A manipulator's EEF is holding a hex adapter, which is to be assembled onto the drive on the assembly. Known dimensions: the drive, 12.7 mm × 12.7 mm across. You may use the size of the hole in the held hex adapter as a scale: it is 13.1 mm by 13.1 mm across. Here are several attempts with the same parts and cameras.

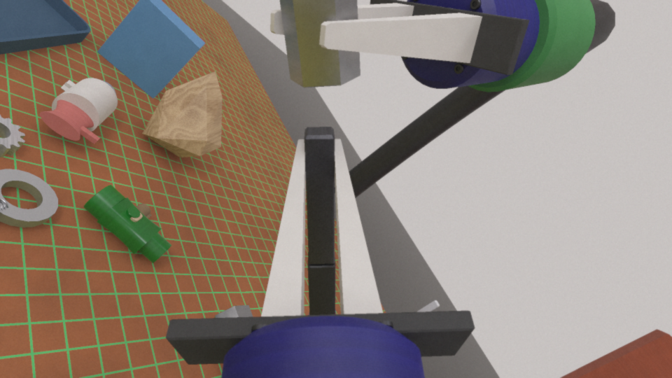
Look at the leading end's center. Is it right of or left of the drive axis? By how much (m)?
Right, 0.0027 m

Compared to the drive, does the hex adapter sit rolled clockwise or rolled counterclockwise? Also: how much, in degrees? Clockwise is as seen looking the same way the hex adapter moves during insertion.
Counterclockwise, 23 degrees

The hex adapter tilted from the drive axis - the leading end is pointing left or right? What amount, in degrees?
Right, 5 degrees

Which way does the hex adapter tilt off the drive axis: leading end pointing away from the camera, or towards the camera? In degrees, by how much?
Away, 2 degrees

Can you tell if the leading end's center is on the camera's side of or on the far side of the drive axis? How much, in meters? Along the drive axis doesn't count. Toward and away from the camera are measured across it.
Camera's side, 0.0001 m

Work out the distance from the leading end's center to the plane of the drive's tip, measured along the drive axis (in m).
0.0221 m

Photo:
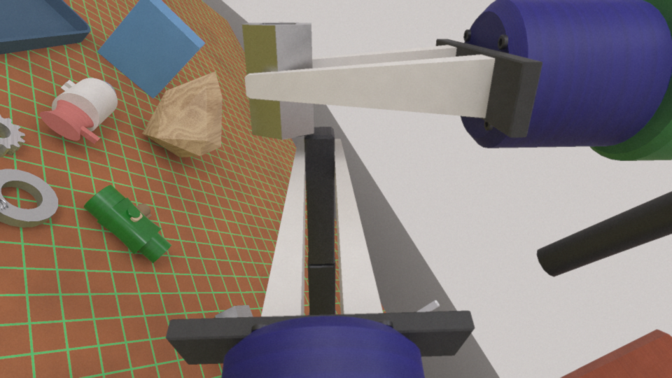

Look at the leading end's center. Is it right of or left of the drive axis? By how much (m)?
Left, 0.0146 m

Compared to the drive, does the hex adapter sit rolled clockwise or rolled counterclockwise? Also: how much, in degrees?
Counterclockwise, 1 degree

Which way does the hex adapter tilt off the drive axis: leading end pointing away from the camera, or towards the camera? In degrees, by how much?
Towards, 3 degrees

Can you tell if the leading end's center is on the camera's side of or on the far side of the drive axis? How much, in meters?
Camera's side, 0.0028 m

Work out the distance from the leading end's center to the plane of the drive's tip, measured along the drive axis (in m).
0.0020 m

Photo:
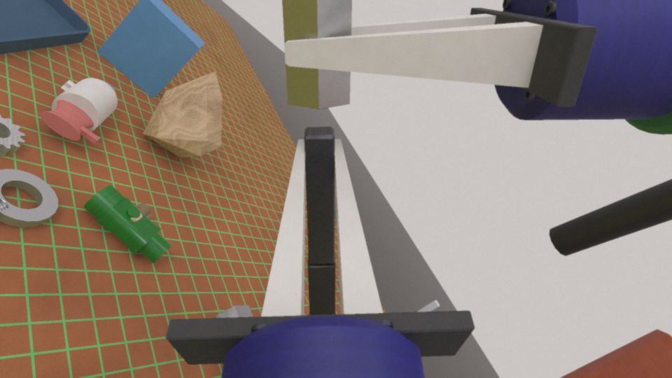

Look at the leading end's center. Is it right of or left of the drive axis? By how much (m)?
0.0000 m

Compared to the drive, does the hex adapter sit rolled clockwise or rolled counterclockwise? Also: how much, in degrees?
0 degrees

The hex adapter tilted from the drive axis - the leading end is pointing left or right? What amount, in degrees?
0 degrees

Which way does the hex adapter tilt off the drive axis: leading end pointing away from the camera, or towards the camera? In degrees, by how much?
0 degrees

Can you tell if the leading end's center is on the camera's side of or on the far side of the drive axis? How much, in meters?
0.0000 m

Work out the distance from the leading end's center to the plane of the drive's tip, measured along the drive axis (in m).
0.0134 m

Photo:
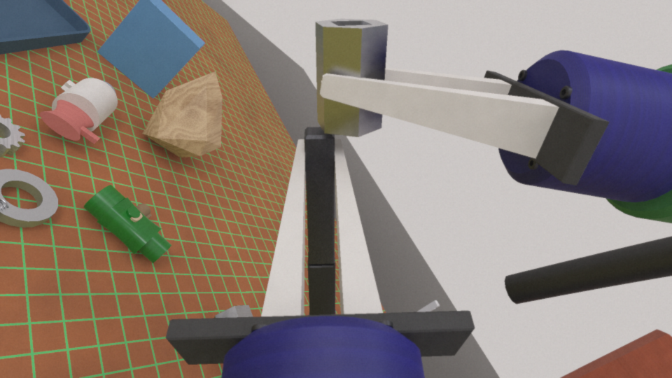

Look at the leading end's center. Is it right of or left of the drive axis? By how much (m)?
Right, 0.0126 m

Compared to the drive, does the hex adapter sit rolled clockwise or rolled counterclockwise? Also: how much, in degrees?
Counterclockwise, 11 degrees

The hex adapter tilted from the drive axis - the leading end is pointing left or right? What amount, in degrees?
0 degrees

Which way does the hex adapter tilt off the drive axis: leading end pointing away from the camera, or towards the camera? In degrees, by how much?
Away, 2 degrees

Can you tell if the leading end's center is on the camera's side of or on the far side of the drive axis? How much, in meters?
Far side, 0.0012 m

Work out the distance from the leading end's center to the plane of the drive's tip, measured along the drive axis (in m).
0.0021 m

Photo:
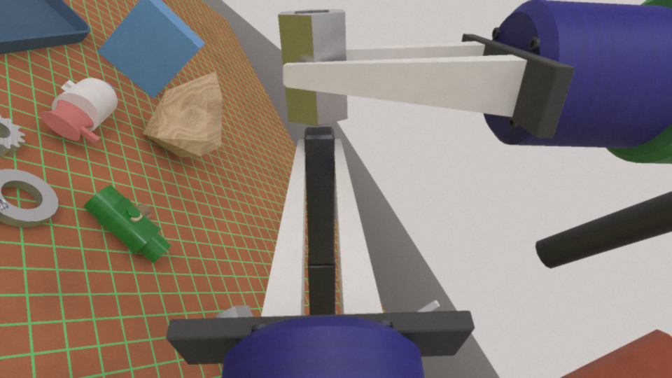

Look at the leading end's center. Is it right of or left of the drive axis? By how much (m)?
Left, 0.0004 m

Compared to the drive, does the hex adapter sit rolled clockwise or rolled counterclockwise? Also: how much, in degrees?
0 degrees

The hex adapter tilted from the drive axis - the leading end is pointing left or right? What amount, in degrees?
Right, 2 degrees

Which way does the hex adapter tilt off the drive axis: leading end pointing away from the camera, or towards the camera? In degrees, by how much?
0 degrees

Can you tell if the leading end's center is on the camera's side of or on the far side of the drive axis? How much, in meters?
Far side, 0.0036 m

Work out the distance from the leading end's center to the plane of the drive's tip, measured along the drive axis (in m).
0.0057 m
